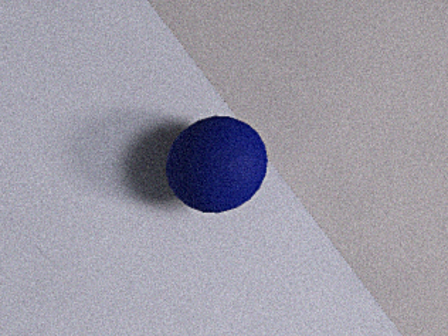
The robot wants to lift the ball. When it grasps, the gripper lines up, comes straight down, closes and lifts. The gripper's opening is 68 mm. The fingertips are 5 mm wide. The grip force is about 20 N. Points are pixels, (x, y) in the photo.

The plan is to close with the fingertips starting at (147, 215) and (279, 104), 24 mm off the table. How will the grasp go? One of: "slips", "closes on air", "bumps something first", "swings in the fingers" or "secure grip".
secure grip
